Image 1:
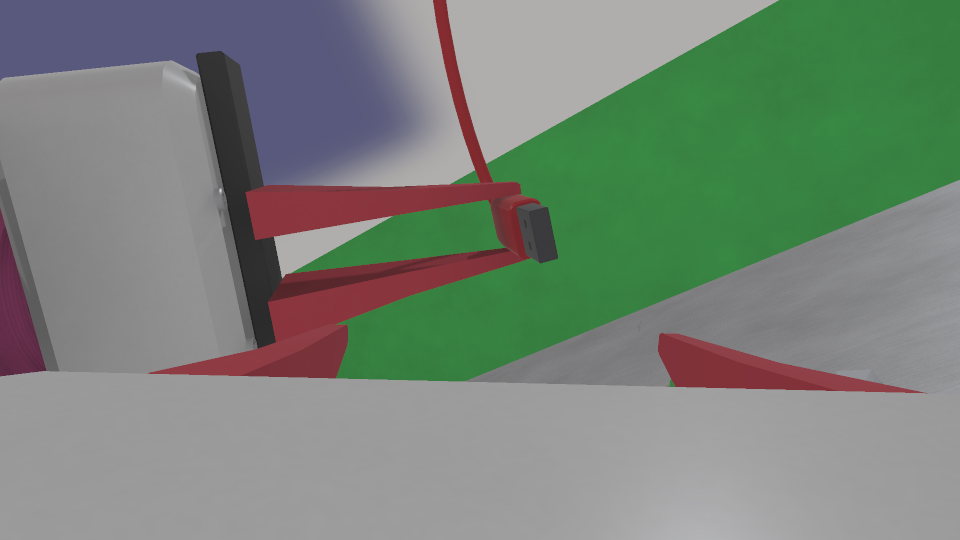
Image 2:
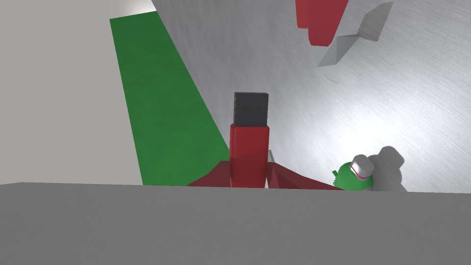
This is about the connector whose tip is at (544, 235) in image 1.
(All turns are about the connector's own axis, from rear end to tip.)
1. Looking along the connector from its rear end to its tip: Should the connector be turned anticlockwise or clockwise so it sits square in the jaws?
anticlockwise
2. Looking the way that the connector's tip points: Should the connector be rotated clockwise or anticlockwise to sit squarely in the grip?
anticlockwise
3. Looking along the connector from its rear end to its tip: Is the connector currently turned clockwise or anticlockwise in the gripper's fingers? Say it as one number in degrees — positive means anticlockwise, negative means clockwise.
-5
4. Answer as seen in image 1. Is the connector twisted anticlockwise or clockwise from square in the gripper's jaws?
anticlockwise
